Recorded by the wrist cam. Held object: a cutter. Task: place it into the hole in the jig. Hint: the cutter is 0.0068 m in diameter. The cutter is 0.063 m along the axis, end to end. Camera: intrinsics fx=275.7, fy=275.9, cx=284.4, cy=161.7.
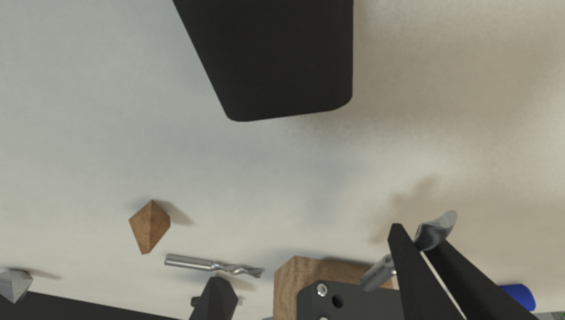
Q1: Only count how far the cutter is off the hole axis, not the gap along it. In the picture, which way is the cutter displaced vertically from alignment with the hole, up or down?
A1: Up

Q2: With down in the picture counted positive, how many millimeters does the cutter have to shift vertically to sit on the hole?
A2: 2.0 mm

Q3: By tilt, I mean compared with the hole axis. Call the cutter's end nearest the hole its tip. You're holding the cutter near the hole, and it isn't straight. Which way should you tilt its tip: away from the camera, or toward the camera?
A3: toward

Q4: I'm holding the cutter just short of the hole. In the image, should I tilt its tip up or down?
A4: Up

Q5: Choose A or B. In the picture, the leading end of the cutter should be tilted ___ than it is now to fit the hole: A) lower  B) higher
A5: B

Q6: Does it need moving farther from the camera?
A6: Yes.

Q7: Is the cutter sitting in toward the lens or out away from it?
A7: in
